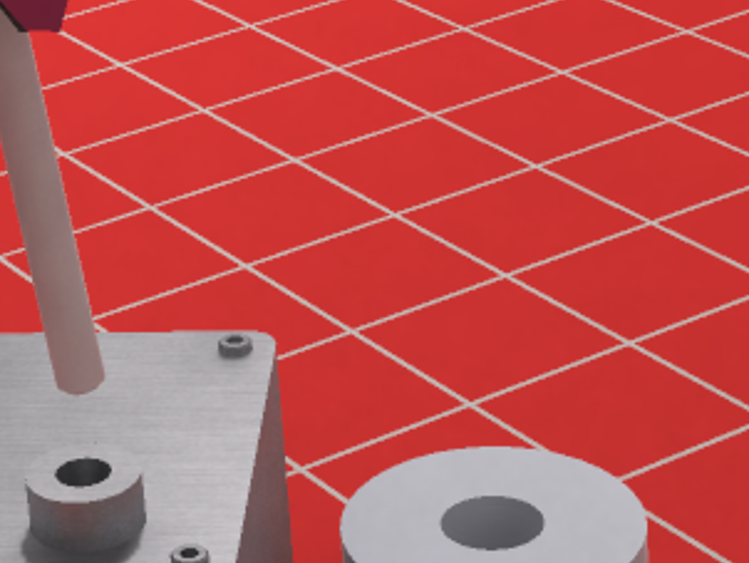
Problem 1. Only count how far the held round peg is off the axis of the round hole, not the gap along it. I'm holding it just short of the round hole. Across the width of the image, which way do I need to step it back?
To the left.

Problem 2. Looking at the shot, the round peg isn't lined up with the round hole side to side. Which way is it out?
Right

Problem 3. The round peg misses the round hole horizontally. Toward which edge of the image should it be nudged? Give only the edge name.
left

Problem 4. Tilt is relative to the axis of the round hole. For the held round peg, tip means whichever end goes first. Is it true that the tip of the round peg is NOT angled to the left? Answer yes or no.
yes

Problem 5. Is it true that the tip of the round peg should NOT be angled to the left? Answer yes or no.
no

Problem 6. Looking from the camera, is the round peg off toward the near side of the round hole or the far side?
Near side

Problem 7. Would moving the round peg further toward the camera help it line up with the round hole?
No

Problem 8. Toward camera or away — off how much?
2.7 mm toward the camera.
